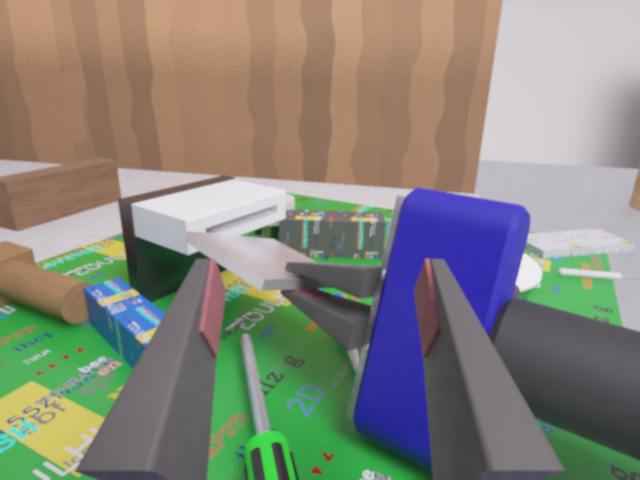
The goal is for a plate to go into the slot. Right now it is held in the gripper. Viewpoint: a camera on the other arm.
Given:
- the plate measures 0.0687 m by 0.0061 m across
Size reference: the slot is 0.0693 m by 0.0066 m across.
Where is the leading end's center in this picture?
(233, 240)
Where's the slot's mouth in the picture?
(244, 219)
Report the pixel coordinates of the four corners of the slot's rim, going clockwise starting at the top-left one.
(205, 228), (277, 204), (277, 212), (206, 238)
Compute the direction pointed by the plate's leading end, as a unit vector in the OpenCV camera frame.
[-0.73, -0.36, 0.58]
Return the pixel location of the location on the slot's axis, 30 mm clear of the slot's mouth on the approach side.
(278, 228)
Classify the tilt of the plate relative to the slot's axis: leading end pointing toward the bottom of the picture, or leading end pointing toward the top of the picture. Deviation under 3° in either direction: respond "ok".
Up
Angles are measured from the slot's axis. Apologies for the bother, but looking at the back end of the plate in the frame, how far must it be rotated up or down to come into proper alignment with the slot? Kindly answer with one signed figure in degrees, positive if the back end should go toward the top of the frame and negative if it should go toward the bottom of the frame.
+9°
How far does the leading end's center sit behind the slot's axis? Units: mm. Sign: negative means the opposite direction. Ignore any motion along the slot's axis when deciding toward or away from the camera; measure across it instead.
-29.5
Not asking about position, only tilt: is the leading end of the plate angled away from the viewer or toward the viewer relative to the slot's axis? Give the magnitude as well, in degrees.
Away, 3°
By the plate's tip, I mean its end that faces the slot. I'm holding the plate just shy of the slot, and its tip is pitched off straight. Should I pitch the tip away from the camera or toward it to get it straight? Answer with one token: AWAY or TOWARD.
TOWARD
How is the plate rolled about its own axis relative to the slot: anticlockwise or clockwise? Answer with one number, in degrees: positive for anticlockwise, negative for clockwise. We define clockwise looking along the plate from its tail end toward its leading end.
-19
